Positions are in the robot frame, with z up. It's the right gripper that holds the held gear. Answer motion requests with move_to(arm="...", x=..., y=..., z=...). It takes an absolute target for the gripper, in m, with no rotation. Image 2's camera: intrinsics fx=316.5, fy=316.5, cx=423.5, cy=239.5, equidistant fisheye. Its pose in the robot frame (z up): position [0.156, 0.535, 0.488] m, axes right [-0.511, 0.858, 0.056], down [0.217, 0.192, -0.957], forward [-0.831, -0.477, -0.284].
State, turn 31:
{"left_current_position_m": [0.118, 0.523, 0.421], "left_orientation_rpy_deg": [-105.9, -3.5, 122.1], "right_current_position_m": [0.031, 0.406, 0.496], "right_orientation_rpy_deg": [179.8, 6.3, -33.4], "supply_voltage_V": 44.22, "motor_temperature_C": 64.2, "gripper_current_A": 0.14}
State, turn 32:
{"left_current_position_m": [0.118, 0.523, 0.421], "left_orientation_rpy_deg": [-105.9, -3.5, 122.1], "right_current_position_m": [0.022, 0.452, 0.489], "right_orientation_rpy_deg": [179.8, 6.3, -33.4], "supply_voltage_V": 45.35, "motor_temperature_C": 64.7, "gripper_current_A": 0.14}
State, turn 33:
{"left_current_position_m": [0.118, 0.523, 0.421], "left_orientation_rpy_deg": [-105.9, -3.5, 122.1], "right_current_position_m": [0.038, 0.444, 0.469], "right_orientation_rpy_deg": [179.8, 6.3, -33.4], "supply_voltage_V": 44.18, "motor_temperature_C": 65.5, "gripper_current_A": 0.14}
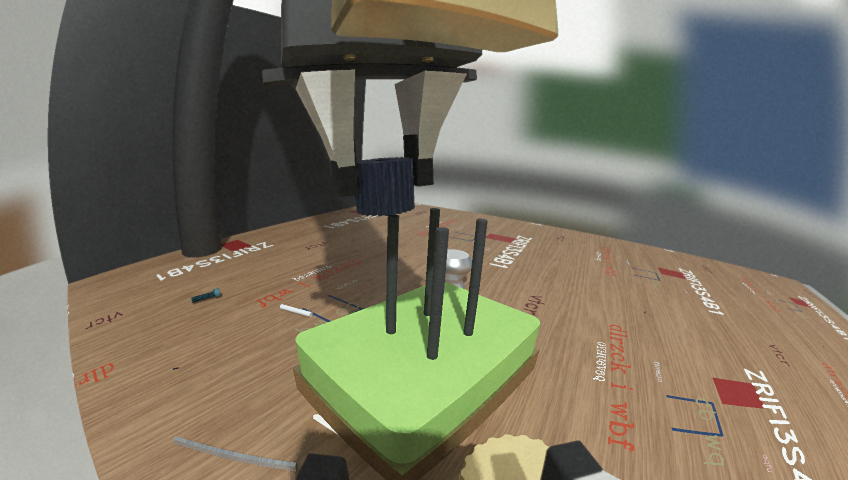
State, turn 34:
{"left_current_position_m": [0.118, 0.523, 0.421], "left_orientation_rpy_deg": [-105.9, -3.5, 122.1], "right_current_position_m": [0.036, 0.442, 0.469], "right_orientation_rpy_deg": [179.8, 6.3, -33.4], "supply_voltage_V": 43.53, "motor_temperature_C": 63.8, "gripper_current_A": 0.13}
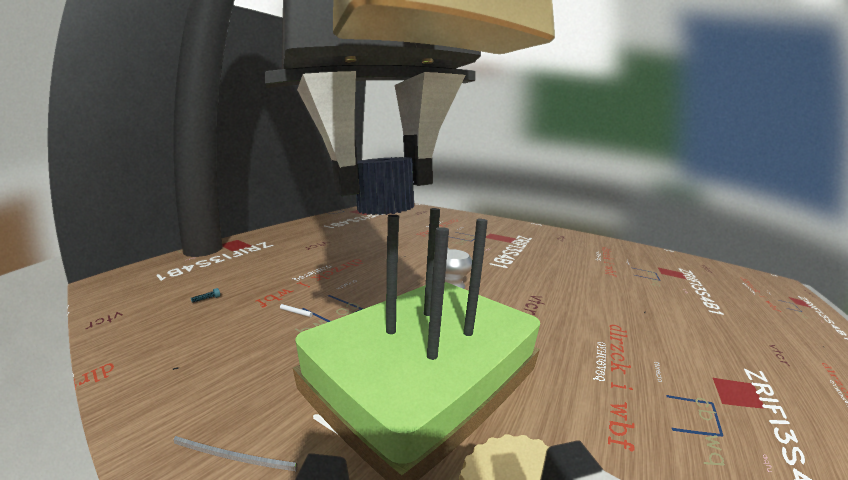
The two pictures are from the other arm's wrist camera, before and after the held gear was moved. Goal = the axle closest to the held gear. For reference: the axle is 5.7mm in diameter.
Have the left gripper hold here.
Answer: move_to(arm="left", x=0.118, y=0.523, z=0.421)

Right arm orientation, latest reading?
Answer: [179.8, 6.3, -33.4]

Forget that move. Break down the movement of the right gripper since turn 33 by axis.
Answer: [-0.002, -0.002, 0.000]
